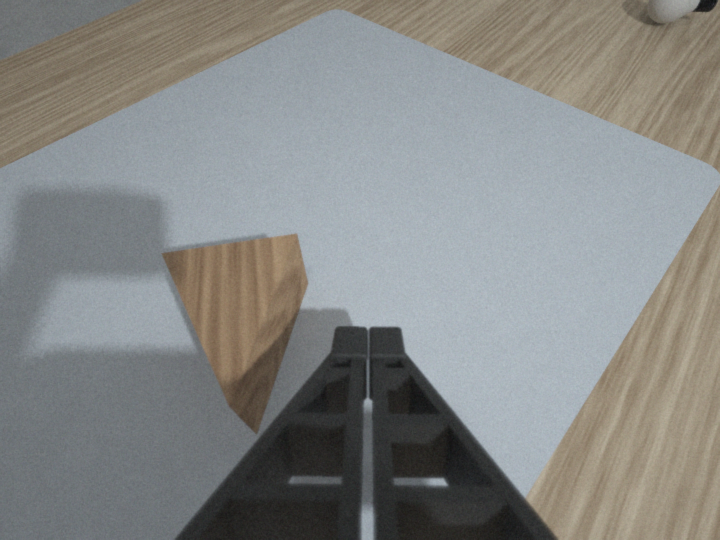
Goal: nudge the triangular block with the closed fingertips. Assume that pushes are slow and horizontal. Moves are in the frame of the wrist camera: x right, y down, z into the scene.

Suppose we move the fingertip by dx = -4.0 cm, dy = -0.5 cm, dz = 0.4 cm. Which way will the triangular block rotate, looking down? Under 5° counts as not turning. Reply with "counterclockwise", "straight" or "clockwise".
clockwise

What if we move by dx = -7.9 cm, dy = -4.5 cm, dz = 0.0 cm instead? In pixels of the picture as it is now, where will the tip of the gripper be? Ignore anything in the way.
(104, 196)

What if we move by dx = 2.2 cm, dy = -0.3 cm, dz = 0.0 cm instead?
(442, 336)

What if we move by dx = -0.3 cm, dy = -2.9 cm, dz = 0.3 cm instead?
(358, 251)

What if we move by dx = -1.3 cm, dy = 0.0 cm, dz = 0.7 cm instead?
(327, 343)

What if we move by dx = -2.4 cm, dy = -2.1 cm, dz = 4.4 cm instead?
(307, 274)
